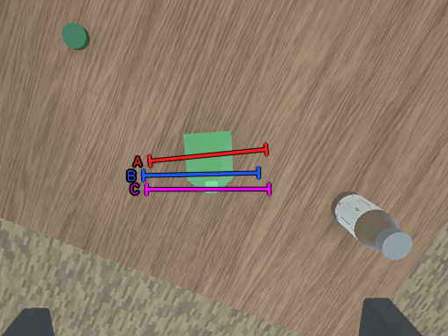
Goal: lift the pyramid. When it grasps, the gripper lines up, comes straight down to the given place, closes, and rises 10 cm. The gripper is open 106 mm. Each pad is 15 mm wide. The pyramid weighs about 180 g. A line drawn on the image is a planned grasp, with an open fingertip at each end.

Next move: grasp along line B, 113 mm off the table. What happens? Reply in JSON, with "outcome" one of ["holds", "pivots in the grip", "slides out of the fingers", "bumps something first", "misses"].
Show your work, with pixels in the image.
Open fingertips: (143, 175) and (258, 172)
Way in: clear.
The fingers overlap it by 28 mm from their tips.
Width at the pads: 20 mm
Once gripped, the pads press on it about 10° from head-on.
Weight: about 180 g
Center of mass: (209, 163), 5 mm horizontally from the middle of where it's gripped
The pads can hold that.
Answer: {"outcome": "holds"}
